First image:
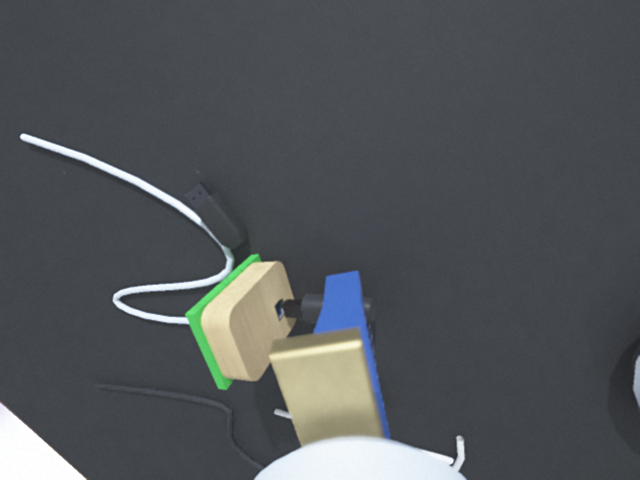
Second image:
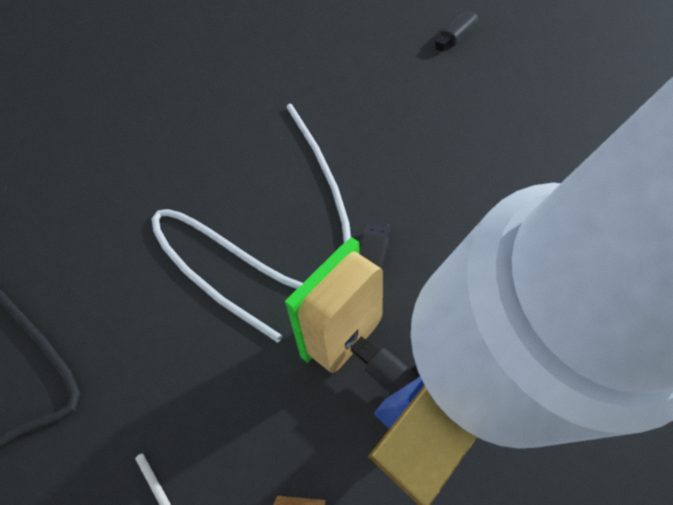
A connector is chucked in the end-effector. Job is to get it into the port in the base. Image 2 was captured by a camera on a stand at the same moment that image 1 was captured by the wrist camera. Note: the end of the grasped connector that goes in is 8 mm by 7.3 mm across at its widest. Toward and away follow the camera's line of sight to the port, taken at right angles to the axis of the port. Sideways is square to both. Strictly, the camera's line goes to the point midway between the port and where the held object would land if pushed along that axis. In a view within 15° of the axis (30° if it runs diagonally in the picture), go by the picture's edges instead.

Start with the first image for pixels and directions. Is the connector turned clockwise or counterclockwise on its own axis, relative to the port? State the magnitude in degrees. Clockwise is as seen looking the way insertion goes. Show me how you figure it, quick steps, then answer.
Across its tip, its midline runs from (284, 301) to (287, 313)
Matched to the port, that would run from (284, 301) to (287, 313)
So it's rolled about 0°
=> 0°
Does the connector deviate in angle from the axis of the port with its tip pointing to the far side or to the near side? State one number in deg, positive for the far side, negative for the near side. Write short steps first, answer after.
If it were straight, the connector would be seen about 60° from end-on
It's seen about 63° from end-on
Its back end leans 63 - 60 = 3° to the far side, so its tip points to the near side
=> -3
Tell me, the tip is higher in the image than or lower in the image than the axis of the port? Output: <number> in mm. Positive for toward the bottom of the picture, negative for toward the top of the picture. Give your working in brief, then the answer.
Tip at (285, 307), port at (280, 308)
Gap along the axis ≈ 2.5 mm
Pushed straight in, it lands at (281, 307)
Its miss has a component of 1.5 px toward the top of the picture
Scale that way ≈ 1.87 px/mm
Offset = 1.5 / 1.87 = 0.8 mm
=> -0.8
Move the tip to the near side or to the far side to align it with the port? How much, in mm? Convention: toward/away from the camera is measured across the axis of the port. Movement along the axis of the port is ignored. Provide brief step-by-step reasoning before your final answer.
The first image: tip at (285, 307), port at (280, 308)
The second image: tip at (355, 344), port at (351, 340)
Let g be the gap along the axis, d the offset away from the first image's camera, and s the offset downward in the first image
s ≈ -0.8 mm
In the first image it looks 2.8 mm out along the axis: 0.86 g + 0.51 d = 2.8
In the second image it looks 0.5 mm across the axis (down is positive): 0.82 d + 0.58 s = 0.5
Solving: g = 2.6 mm, d = 1.2 mm
=> near side, 1.2 mm
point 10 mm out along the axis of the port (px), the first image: (297, 308)
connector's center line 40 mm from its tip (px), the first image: (357, 309)
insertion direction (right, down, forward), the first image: [-0.92, 0.07, 0.40]
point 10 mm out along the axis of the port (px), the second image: (367, 352)
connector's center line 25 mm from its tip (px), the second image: (395, 378)
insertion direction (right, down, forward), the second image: [-0.75, -0.50, 0.43]
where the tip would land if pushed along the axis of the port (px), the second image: (351, 341)
